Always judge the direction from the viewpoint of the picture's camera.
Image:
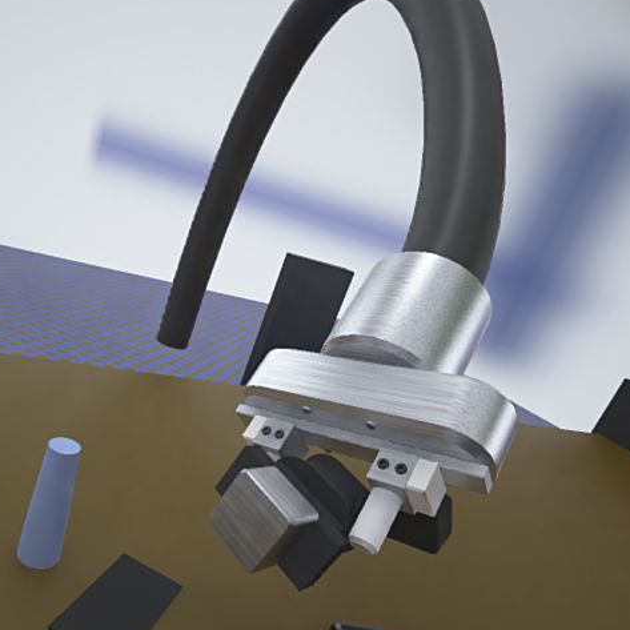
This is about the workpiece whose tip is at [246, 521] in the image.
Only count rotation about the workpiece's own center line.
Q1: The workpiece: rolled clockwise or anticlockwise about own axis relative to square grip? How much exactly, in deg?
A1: 28.7° clockwise

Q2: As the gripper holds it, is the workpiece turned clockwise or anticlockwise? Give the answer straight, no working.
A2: Clockwise
